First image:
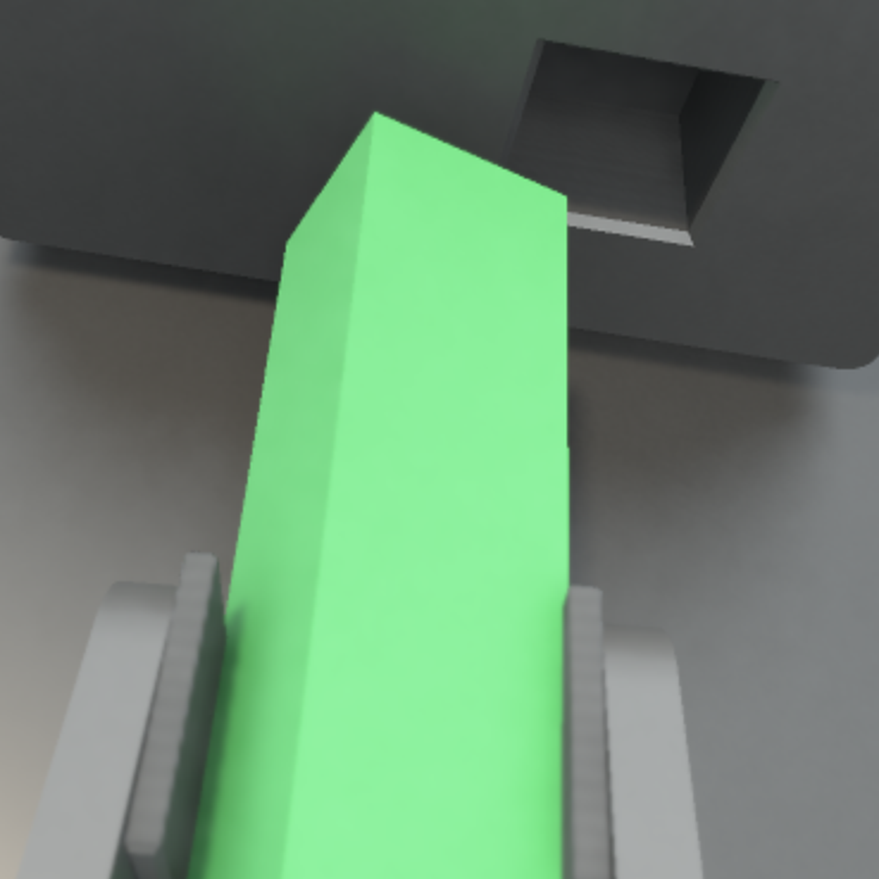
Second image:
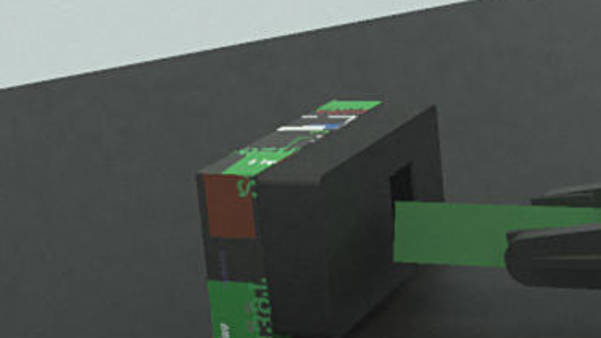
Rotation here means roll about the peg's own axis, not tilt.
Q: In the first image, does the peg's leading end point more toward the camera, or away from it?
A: Away
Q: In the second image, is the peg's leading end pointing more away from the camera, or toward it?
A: Away
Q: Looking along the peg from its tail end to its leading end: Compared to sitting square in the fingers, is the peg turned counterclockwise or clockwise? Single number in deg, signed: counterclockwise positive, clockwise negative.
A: -25
